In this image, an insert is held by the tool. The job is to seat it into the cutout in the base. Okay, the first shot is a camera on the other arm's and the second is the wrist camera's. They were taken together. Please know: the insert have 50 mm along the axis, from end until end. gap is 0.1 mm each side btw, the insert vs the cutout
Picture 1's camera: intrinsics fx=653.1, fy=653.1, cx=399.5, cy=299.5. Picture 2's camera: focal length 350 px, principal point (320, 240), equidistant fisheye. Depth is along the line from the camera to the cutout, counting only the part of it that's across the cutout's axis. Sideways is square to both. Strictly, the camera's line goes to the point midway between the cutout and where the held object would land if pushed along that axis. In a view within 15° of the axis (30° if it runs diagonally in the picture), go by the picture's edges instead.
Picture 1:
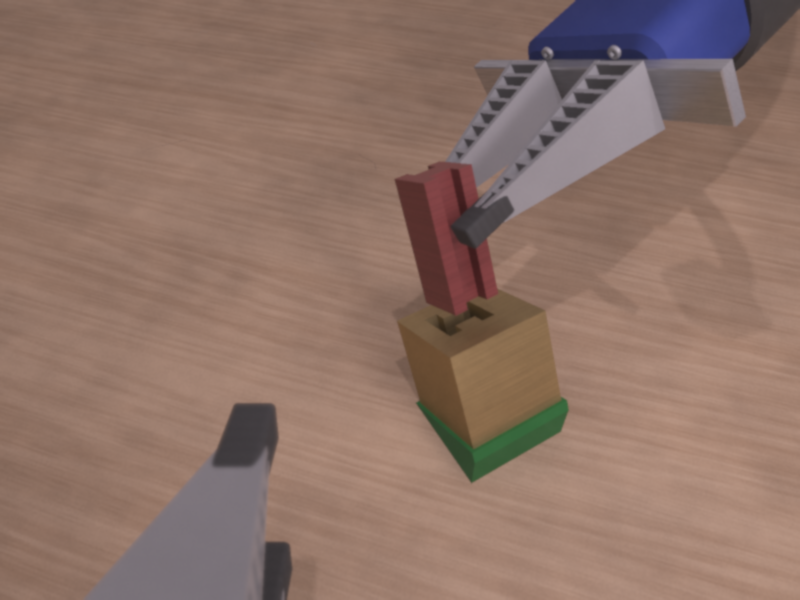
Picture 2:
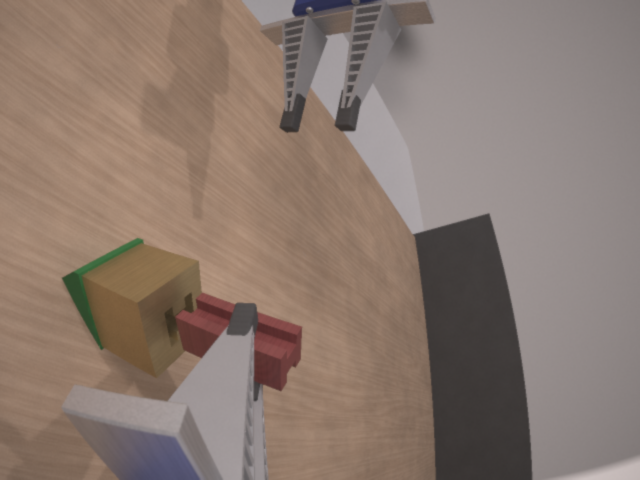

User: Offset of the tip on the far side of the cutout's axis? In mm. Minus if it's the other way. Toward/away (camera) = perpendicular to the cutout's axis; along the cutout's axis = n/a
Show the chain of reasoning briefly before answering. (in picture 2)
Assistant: Picture 2: tip at (192, 321), cutout at (181, 319)
Picture 1: tip at (461, 298), cutout at (458, 317)
Let g be the gap along the axis, d the offset away from picture 2's camera, and s the offset downward in picture 2
s ≈ -1.3 mm
In picture 2 it looks 5.3 mm out along the axis: 0.82 g + 0.57 d = 5.3
In picture 1 it looks 2.7 mm across the axis (right is positive): -0.94 d + 0.34 s = 2.7
Solving: g = 8.8 mm, d = -3.3 mm
Answer: -3.3

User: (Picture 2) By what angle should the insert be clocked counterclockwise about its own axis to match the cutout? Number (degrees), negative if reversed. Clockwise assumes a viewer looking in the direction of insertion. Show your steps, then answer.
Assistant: Across its tip, its midline runs from (179, 334) to (205, 309)
Matched to the cutout, that would run from (179, 332) to (205, 310)
So it's rolled about 4° counterclockwise
Answer: -4
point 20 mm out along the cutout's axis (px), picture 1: (447, 271)
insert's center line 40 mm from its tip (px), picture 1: (438, 198)
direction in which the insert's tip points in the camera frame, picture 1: [0.24, 0.89, 0.39]
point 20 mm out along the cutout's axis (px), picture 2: (215, 333)
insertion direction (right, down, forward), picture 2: [-0.94, -0.20, 0.28]
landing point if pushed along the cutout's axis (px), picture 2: (178, 315)
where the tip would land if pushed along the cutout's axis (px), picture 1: (466, 318)

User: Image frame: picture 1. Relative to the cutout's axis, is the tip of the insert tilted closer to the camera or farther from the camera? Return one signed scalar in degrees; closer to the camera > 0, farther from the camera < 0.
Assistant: 1

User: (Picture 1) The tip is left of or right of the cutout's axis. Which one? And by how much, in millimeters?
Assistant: right, 2.8 mm

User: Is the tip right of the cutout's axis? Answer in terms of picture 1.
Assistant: yes
